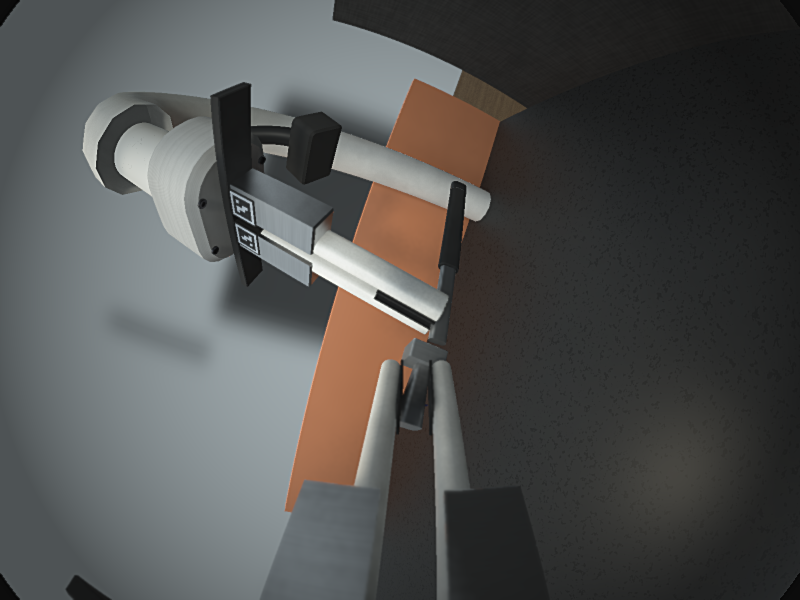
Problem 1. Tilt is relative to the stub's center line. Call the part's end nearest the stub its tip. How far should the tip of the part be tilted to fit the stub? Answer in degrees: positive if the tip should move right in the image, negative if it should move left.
-2.6°
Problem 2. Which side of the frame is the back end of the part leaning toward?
Left
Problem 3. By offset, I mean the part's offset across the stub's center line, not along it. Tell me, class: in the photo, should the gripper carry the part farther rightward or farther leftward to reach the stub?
It should carry it farther rightward.
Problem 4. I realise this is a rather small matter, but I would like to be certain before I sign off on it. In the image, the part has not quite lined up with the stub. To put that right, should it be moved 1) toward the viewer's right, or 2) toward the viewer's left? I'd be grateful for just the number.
1
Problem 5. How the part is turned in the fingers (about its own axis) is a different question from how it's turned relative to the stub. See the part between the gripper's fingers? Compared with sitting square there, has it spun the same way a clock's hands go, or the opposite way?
It has spun the same way as a clock's hands, by 22.9°.
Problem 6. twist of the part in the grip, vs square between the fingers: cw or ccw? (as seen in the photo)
cw
